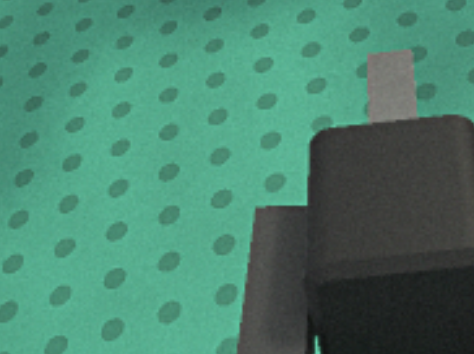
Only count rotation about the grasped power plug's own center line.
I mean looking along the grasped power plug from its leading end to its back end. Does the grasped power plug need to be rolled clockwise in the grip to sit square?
No
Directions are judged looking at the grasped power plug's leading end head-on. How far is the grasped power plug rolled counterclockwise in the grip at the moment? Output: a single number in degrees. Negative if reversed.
-6
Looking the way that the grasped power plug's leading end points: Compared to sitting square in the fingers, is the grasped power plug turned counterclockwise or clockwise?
Counterclockwise
